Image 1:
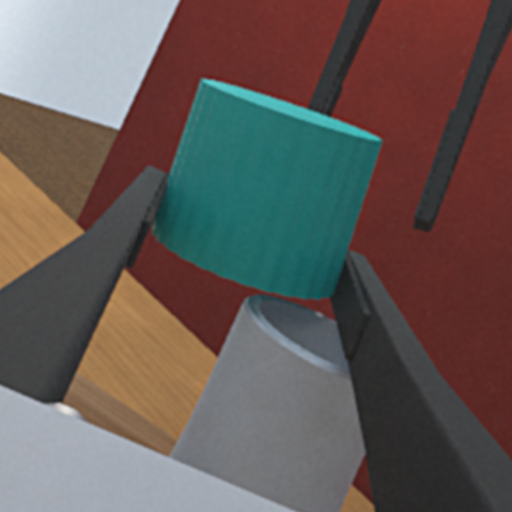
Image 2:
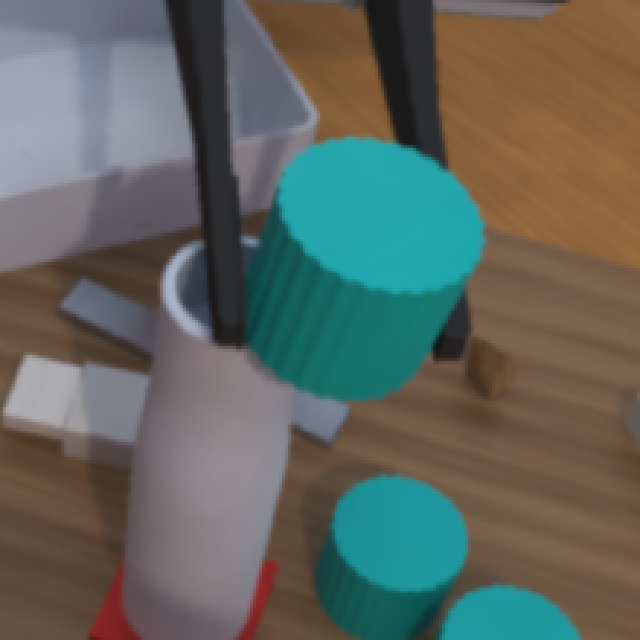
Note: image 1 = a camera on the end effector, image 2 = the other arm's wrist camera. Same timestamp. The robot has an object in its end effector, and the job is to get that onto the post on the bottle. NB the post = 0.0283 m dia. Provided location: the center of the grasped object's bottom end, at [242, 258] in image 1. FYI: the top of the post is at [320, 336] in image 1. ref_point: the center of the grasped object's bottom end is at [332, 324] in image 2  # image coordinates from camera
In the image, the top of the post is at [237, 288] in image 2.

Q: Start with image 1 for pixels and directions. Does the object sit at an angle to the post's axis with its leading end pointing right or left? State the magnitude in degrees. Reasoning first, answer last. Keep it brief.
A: Leading end at [242, 258]
20 mm back along its center line: [276, 153]
If it were straight, that would be at [288, 157]
The difference has a component of 12.4 px left
At about 5.52 px/mm, that's 12.4 / 5.52 = 2.2 mm
Its rear end leans asin(2.2 / 20) = 6° that way, so its leading end points right
Answer: Right, 6°

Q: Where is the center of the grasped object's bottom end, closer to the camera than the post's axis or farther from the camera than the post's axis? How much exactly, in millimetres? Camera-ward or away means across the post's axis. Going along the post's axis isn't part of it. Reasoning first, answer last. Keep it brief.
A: Image 1: leading end at [242, 258], post at [320, 336]
Image 2: leading end at [332, 324], post at [237, 288]
Let g be the gap along the axis, d the offset away from image 1's camera, and s the offset to the right in image 1
s ≈ -17.8 mm
In image 1 it looks 5.4 mm out along the axis: 0.97 g + 0.25 d + 0.01 s = 5.4
In image 2 it looks -3.7 mm out along the axis: 0.68 g - 0.73 d = -3.7
Solving: g = 3.6 mm, d = 8.4 mm
Answer: Farther, 8.4 mm
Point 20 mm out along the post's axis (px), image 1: [369, 227]
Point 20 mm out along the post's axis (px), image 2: [250, 209]
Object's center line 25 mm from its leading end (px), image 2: [375, 226]
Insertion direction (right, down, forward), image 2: [-0.05, 0.57, 0.82]
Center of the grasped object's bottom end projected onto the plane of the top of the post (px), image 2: [328, 337]
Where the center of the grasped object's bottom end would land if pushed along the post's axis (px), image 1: [234, 276]
